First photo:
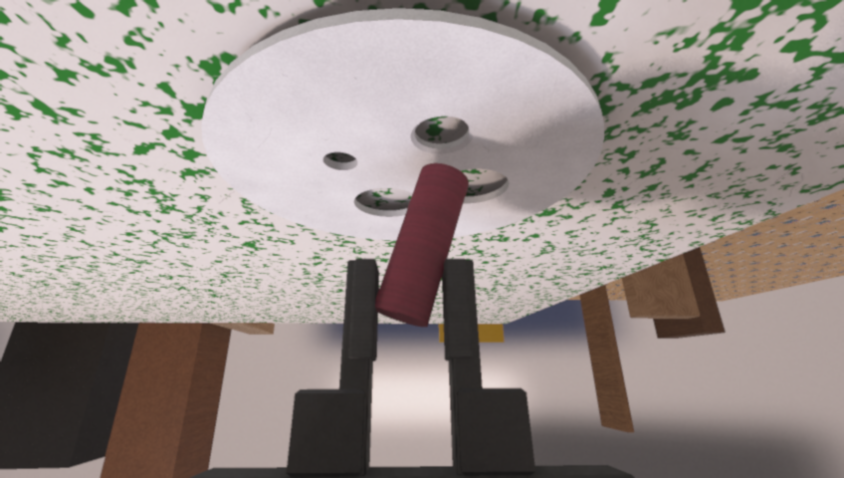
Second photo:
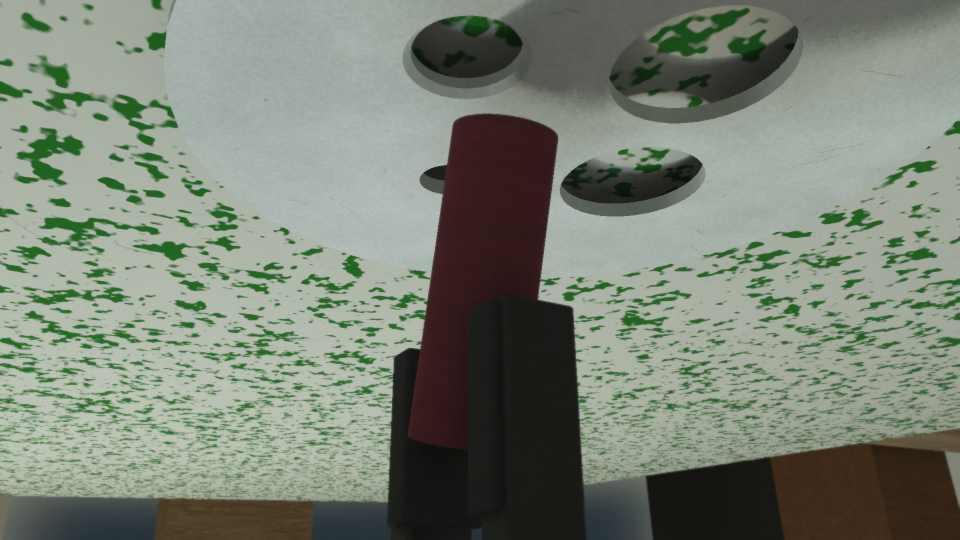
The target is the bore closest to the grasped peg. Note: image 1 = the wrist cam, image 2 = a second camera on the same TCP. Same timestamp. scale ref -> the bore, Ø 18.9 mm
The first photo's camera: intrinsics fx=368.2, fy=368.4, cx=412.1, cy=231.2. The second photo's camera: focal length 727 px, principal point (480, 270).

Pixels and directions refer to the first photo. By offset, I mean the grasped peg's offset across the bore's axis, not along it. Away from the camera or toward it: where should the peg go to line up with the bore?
Toward it

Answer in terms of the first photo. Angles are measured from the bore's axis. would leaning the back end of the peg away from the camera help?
yes

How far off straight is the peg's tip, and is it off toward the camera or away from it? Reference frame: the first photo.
3°, away from the camera

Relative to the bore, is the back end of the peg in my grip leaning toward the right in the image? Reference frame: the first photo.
No
